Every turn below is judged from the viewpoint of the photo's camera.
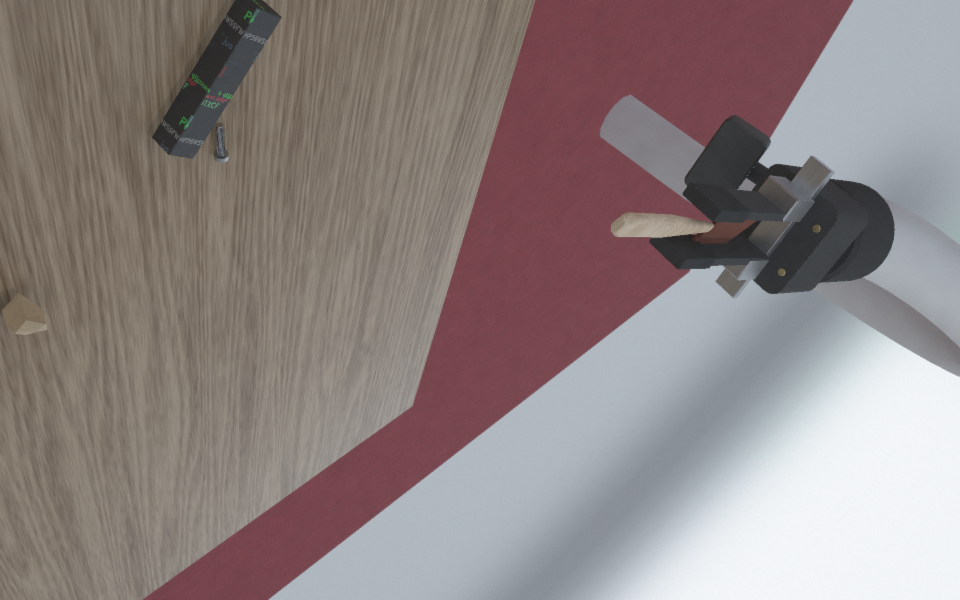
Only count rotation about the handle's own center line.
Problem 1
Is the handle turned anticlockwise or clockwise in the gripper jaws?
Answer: Clockwise

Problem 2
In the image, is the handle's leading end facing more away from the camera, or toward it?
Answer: Toward
